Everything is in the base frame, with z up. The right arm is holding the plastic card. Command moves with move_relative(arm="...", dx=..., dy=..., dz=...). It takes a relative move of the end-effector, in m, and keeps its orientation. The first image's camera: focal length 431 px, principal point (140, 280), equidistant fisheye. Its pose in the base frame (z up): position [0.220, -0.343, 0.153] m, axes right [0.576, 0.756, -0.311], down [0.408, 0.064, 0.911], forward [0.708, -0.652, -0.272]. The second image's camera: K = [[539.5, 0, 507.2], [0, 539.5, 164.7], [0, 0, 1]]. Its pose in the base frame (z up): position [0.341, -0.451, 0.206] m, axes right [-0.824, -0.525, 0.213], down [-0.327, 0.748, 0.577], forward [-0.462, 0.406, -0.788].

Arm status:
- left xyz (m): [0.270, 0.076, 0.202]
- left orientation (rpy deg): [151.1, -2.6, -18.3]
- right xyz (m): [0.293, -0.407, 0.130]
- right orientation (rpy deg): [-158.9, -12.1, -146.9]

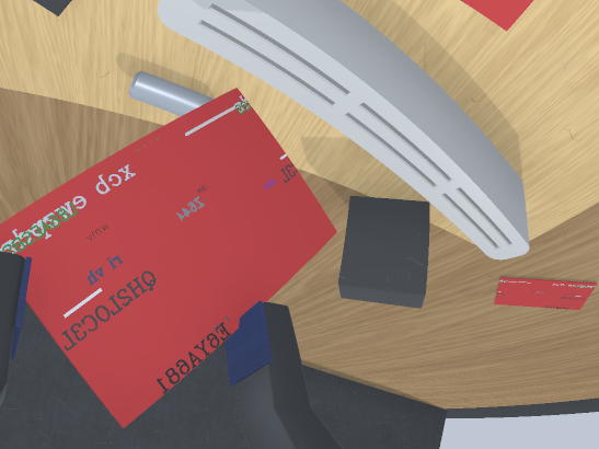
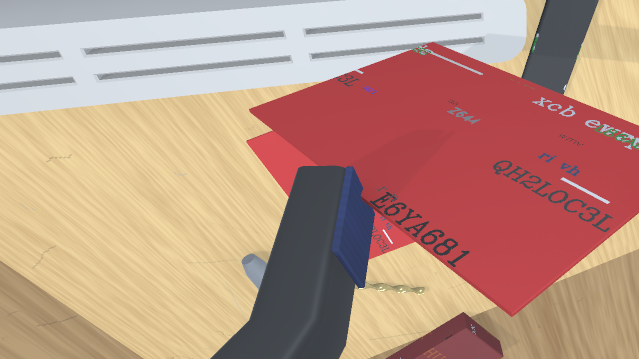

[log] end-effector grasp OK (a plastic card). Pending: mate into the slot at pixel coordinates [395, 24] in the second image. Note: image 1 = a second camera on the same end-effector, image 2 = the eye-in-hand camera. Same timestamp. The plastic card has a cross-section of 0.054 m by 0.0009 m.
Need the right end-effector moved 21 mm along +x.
move_relative(arm="right", dx=0.021, dy=0.000, dz=0.000)
